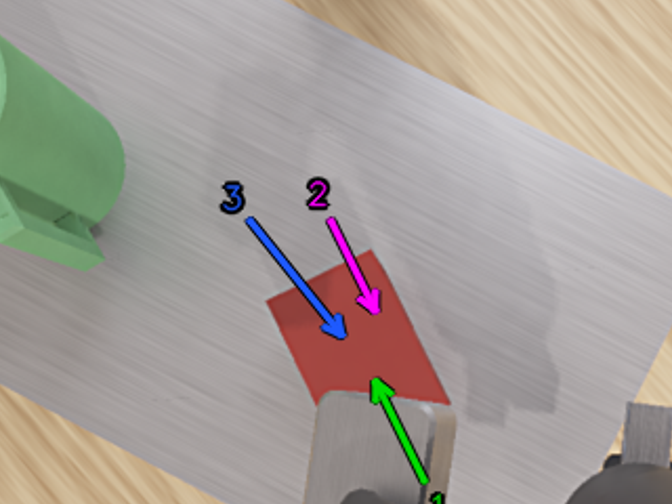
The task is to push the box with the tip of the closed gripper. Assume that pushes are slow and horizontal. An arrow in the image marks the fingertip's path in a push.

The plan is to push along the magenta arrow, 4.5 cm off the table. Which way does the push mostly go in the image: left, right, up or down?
down

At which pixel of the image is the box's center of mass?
[364, 355]

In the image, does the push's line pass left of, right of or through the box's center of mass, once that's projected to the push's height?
Right of it

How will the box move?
It slides, and turns clockwise by about 25° (seen from above).
